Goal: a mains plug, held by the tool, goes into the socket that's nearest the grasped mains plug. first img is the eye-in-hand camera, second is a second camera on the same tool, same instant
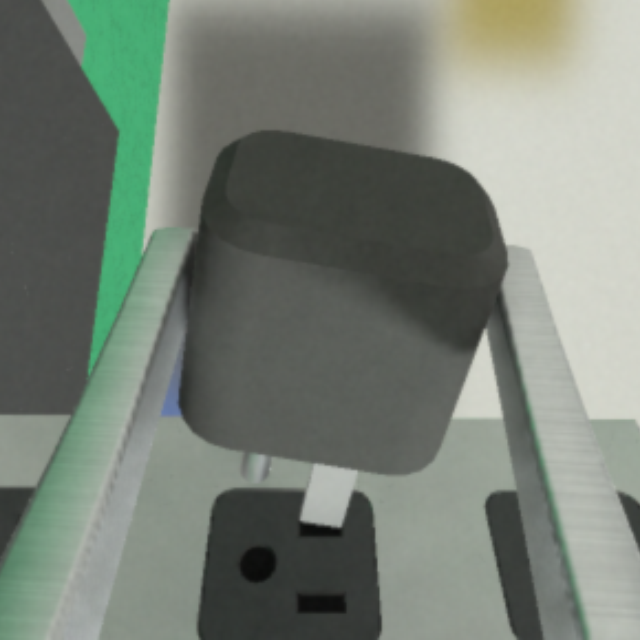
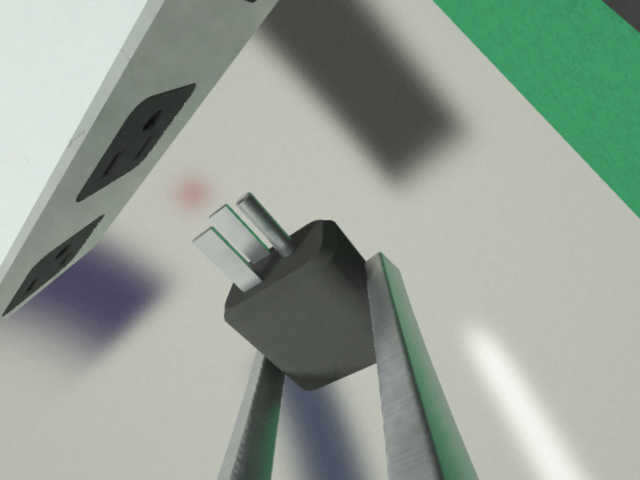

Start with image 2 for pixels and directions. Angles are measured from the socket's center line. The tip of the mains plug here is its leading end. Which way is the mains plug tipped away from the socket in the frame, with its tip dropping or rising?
rising
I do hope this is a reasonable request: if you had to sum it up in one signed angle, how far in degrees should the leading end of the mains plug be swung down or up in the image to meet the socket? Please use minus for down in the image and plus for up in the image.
-7°
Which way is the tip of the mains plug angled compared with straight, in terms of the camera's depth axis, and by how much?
Toward the camera, 6°
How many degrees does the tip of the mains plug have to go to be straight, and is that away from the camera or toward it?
6°, away from the camera
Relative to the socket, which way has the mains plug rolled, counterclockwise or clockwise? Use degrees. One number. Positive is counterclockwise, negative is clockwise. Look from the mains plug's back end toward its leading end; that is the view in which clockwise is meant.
-4
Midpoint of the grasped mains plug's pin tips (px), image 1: (290, 477)
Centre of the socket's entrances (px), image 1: (291, 562)
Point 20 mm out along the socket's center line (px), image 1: (291, 490)
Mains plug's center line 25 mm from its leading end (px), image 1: (317, 365)
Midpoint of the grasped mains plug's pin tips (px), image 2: (224, 210)
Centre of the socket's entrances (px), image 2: (140, 139)
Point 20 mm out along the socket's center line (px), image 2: (212, 200)
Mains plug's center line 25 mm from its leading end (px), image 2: (288, 277)
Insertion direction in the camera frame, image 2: [-0.71, -0.64, -0.31]
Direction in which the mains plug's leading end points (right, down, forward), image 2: [-0.59, -0.71, -0.38]
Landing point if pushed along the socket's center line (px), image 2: (140, 139)
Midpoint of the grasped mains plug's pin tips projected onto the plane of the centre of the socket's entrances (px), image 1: (290, 563)
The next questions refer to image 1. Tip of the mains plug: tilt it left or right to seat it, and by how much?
Right by 9°
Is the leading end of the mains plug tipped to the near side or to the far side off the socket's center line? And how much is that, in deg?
Near side, 1°
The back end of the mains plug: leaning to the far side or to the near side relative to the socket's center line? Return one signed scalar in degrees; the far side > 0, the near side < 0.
+1
